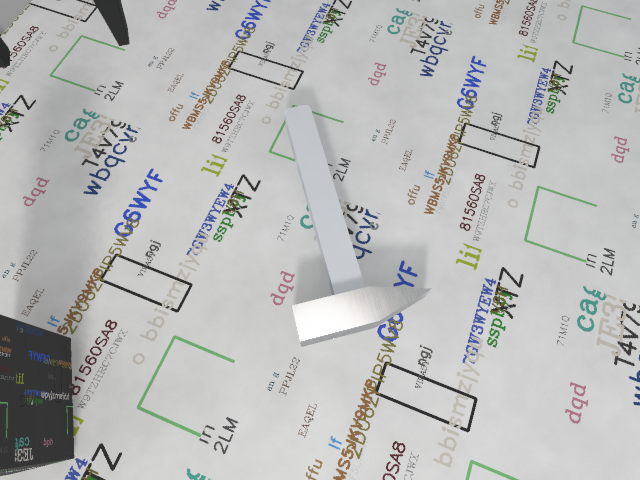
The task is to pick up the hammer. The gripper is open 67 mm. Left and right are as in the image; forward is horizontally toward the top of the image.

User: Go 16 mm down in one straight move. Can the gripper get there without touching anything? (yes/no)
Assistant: yes
